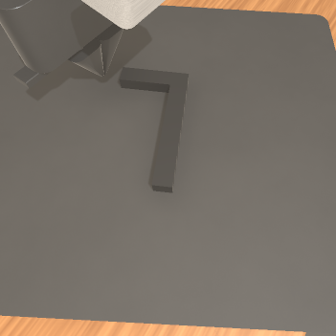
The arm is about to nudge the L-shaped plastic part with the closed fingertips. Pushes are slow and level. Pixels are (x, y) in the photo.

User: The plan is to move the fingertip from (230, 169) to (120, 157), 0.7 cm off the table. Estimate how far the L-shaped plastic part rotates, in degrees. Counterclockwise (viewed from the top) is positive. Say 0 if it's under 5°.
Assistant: -34
